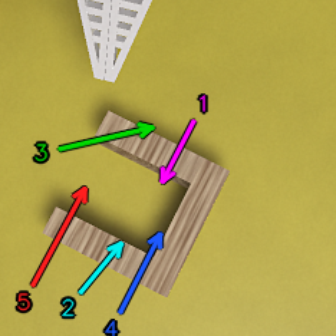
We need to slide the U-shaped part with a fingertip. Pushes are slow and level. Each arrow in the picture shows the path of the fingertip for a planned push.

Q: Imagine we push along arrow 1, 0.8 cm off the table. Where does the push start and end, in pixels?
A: From (193, 121) to (162, 181)

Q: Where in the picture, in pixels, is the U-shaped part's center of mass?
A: (148, 209)

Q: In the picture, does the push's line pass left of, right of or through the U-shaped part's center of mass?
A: Through it

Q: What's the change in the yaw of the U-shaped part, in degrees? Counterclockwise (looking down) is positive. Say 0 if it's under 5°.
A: 0
